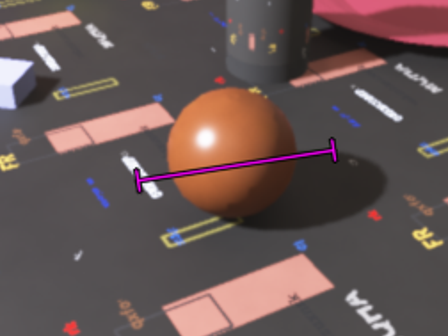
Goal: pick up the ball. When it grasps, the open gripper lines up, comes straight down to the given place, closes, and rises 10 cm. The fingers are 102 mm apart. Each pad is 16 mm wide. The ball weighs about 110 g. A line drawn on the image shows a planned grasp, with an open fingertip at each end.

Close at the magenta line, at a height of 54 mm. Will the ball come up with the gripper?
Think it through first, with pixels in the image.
Open fingertips: (138, 180) and (333, 150)
Way in: clear.
The fingers overlap it by 1 mm from their tips.
They only catch its edge, so the first finger pushes it aside.
Answer: No.
